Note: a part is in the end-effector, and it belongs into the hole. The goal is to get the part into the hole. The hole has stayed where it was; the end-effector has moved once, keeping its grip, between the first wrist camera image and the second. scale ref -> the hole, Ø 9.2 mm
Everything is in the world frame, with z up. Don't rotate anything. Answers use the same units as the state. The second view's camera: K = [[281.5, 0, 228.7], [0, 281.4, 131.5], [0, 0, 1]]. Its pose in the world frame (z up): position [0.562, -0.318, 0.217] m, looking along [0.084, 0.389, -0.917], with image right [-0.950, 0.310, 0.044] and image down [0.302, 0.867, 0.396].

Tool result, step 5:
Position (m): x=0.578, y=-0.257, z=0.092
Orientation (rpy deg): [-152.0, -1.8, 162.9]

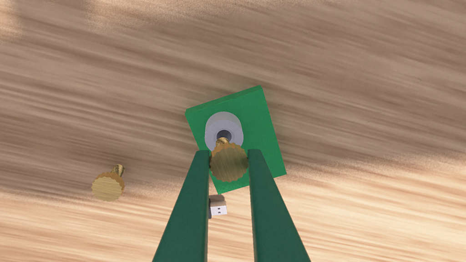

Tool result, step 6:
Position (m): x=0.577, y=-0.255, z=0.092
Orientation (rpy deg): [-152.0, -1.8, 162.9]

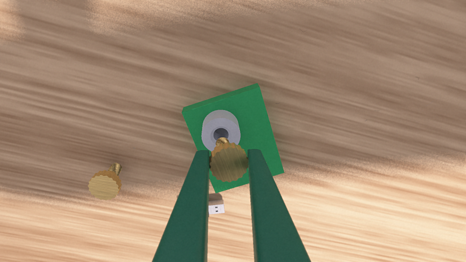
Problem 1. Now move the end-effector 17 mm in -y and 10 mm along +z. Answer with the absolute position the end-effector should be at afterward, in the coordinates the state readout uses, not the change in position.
x=0.577, y=-0.272, z=0.102

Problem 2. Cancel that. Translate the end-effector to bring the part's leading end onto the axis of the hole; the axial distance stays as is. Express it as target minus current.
x=0.001, y=0.000, z=0.000
